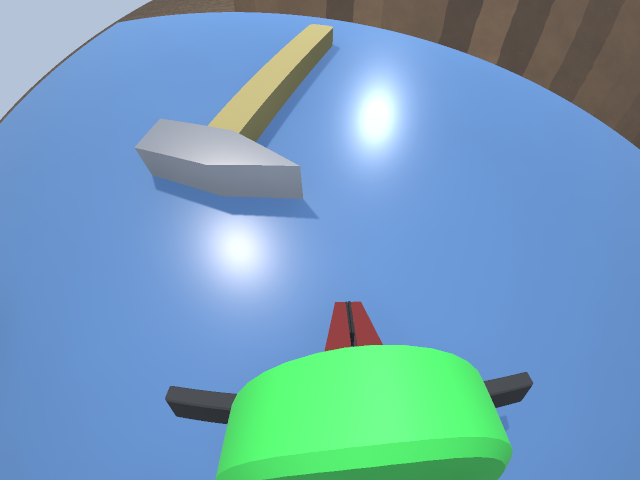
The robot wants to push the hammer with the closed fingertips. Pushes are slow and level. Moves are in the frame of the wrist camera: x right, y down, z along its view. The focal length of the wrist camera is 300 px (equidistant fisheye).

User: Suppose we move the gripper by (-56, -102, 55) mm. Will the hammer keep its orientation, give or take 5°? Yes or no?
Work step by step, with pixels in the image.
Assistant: The push goes from (347, 308) to (247, 120).
In the image, it goes mostly up.
The center of mass is at (213, 146). Projected to the push's height, it's at (216, 154).
The push's line passes right of the center of mass.
Pushing up, right of the center of mass, turns it counterclockwise.
Answer: No

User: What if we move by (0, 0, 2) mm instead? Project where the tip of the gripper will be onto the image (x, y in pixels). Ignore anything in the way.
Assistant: (347, 307)

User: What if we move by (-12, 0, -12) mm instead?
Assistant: (316, 315)

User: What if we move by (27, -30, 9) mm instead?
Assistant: (406, 233)
